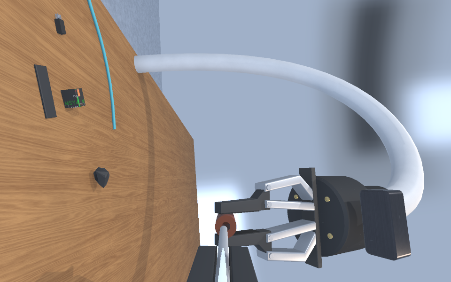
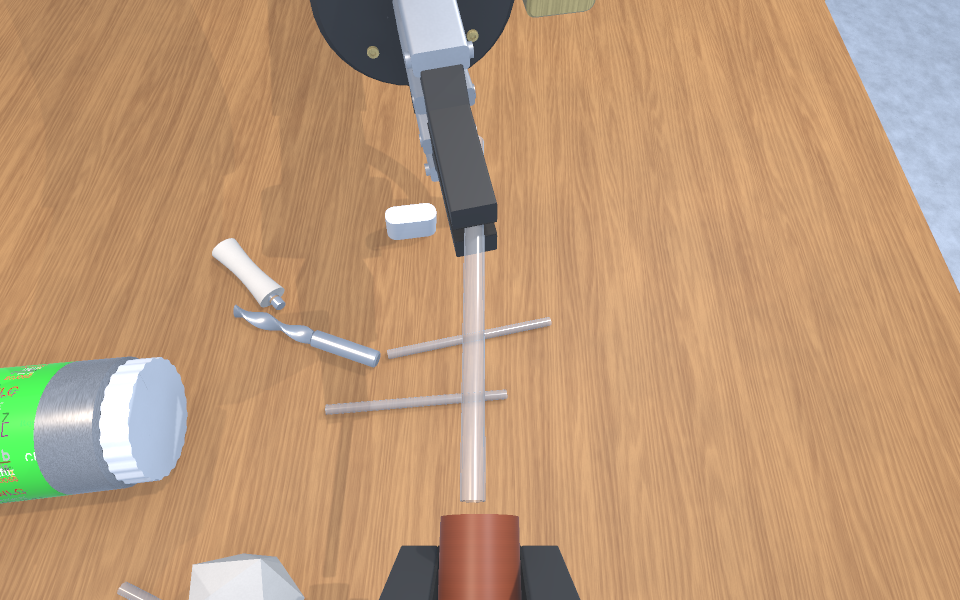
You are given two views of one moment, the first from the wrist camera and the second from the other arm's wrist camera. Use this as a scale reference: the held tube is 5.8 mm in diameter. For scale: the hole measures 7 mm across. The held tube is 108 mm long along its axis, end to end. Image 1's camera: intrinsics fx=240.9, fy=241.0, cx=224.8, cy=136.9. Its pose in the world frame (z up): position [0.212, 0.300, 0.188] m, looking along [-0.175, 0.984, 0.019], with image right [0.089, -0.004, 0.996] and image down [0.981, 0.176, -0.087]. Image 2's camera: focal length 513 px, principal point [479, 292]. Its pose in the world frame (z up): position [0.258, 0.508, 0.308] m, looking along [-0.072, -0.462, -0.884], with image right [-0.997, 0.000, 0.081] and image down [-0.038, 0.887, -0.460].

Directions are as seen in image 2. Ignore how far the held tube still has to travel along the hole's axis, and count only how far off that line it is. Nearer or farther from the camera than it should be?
farther
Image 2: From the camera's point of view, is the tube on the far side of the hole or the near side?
The far side
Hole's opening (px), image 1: [225, 226]
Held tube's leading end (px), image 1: [223, 229]
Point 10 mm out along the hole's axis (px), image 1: [225, 229]
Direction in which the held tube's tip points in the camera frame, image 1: [0.00, 0.18, 0.98]
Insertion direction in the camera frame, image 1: [0.00, 0.18, 0.98]
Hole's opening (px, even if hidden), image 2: [479, 517]
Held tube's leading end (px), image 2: [472, 501]
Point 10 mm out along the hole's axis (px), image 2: [479, 469]
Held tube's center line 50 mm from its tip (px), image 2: [473, 301]
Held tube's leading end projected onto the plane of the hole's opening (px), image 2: [472, 517]
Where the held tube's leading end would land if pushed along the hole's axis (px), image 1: [223, 228]
